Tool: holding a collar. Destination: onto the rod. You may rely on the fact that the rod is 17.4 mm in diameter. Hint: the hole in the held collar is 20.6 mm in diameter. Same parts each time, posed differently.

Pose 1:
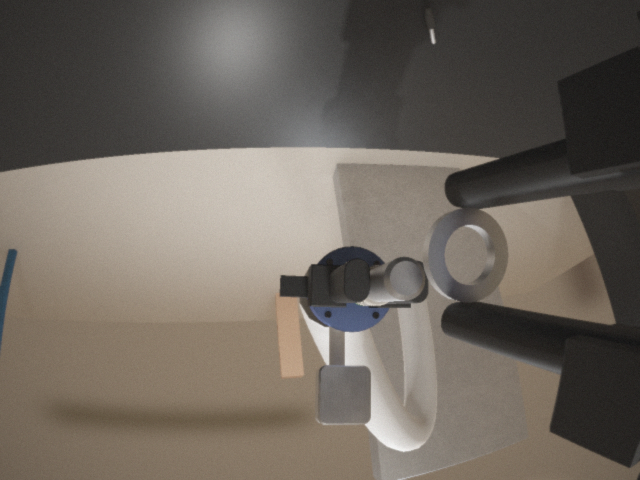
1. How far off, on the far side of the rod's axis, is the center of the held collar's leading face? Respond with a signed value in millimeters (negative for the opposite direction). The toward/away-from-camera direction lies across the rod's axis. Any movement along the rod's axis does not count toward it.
17.6

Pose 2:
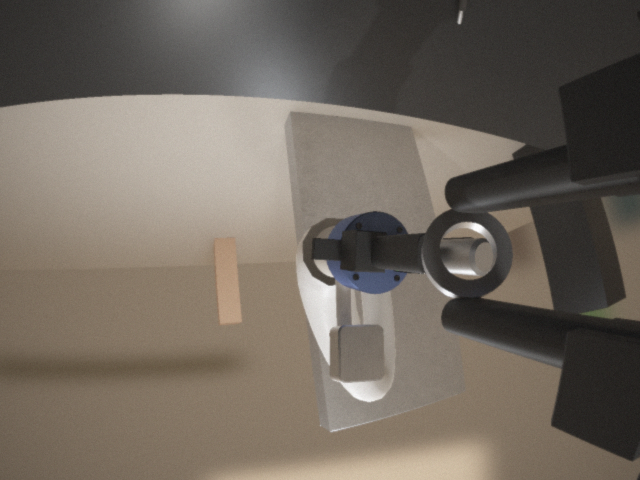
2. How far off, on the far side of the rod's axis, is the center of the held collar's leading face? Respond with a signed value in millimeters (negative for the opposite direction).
-29.3
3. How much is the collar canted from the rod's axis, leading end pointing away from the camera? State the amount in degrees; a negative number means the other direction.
29

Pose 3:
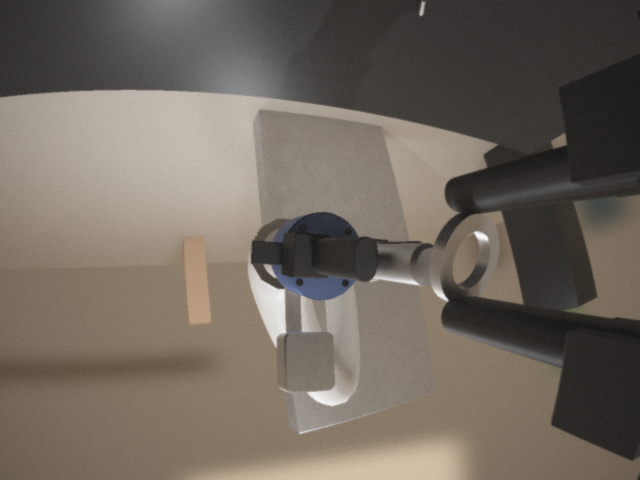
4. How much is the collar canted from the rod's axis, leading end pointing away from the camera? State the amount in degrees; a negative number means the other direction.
-7

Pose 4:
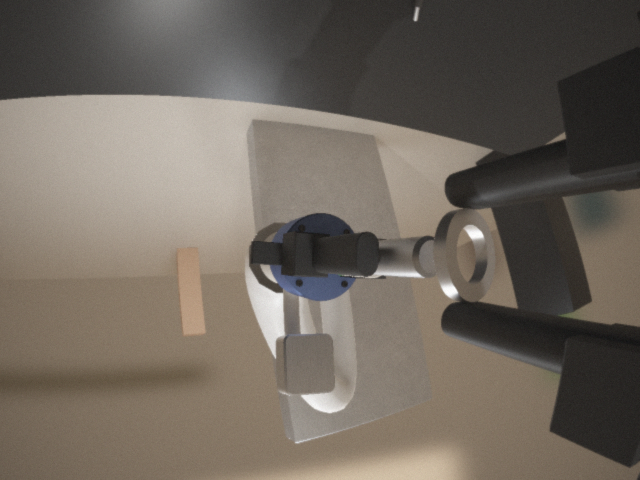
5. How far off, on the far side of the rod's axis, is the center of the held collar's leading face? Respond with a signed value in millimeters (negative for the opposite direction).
-2.4
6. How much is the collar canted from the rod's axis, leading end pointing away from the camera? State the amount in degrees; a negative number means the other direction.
-11

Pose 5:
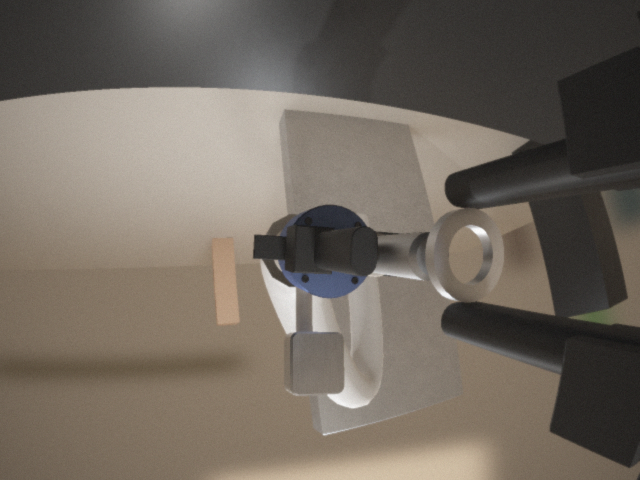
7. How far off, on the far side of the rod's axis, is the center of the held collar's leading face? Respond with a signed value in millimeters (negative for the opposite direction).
11.0
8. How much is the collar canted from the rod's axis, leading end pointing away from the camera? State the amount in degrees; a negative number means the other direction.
0

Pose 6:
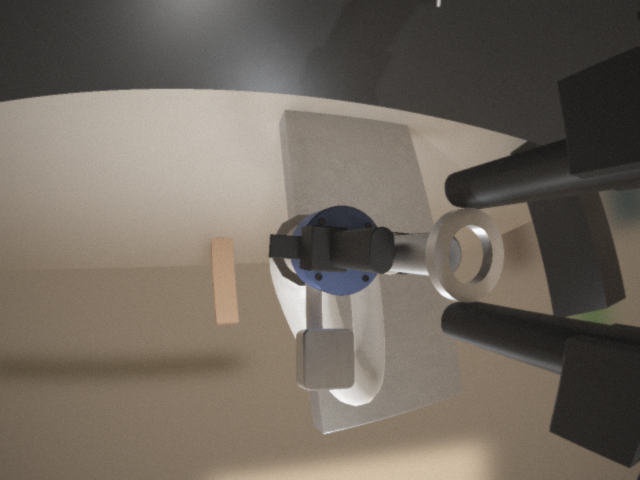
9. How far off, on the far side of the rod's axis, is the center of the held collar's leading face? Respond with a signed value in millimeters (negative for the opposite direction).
0.0
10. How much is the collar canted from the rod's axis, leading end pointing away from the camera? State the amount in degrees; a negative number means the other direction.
0

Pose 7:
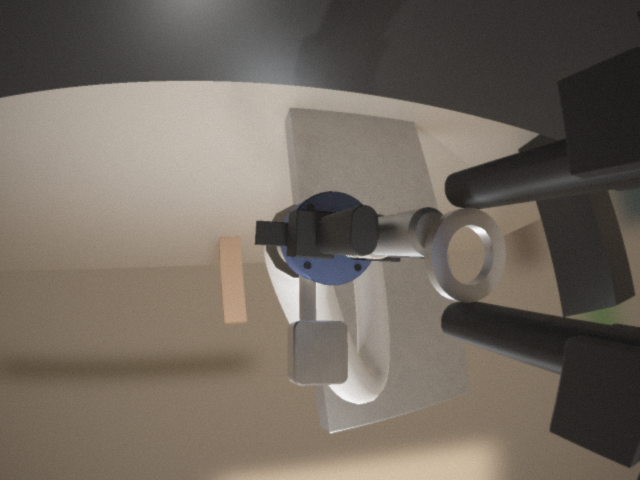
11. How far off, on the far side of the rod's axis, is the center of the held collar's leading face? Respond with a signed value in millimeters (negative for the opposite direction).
12.3
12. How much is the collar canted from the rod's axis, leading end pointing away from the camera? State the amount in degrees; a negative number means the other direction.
3

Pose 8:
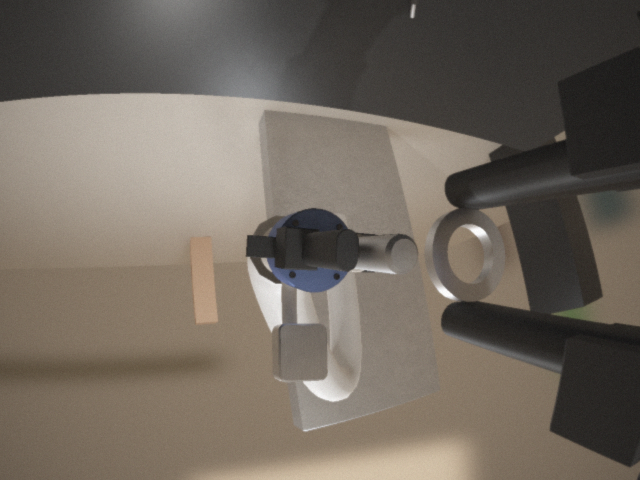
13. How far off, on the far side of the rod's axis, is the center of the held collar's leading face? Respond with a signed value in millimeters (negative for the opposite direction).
5.0
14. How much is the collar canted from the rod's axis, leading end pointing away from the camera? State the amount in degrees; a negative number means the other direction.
7
